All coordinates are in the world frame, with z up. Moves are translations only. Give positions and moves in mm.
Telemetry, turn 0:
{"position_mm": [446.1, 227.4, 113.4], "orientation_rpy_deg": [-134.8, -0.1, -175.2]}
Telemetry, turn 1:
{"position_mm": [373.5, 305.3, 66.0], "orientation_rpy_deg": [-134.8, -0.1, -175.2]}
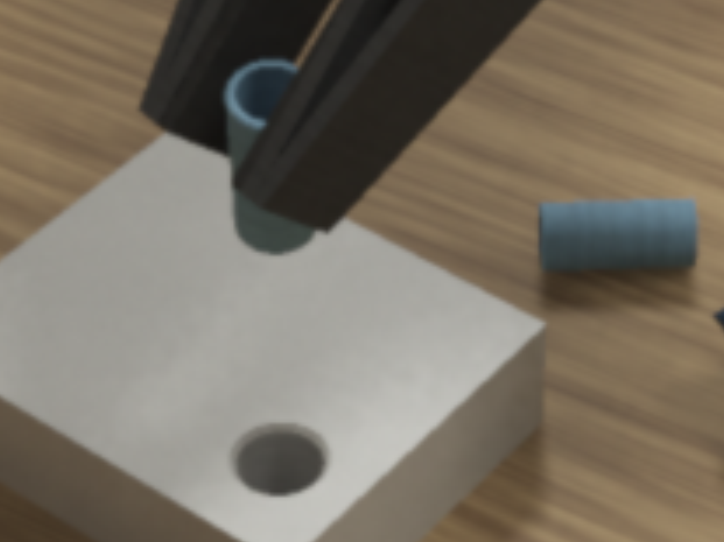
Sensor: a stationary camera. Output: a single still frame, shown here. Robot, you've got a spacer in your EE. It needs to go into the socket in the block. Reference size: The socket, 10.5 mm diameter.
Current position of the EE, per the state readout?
[373.5, 305.3, 66.0]
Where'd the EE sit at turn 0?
[446.1, 227.4, 113.4]
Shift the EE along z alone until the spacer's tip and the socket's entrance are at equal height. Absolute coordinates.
[373.5, 305.3, 29.3]
